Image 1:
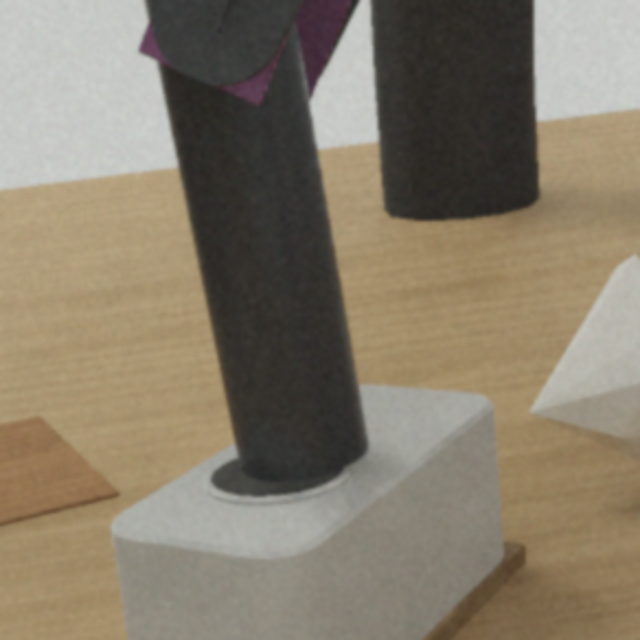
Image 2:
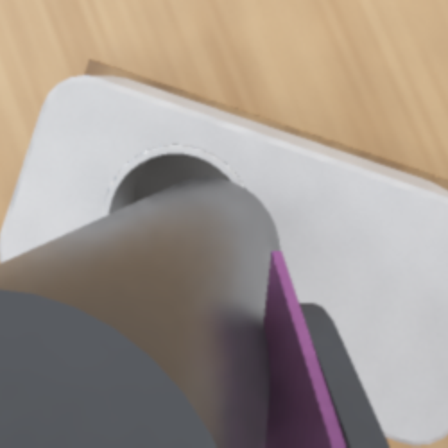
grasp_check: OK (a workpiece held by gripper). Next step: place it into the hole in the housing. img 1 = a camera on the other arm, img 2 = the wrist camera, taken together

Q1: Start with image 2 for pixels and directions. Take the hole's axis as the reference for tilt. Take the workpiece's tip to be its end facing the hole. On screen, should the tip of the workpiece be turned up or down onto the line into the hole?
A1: up
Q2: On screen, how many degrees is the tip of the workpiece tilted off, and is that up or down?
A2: 4°, down
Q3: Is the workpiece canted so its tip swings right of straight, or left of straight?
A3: Right
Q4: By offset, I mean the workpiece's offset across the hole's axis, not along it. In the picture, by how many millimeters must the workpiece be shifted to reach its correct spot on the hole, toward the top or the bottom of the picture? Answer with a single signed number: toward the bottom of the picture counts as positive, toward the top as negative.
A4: -4.1 mm
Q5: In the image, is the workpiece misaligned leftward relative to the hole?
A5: No
